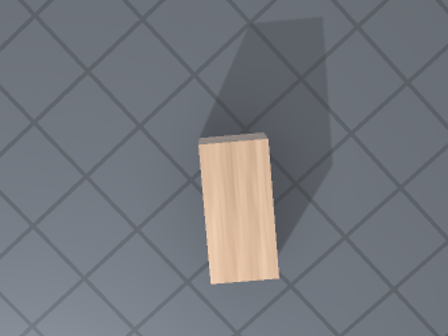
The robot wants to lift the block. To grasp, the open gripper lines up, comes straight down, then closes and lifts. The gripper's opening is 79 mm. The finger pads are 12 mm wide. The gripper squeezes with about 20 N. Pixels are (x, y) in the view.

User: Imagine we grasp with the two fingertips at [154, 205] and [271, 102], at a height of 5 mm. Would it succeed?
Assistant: No.
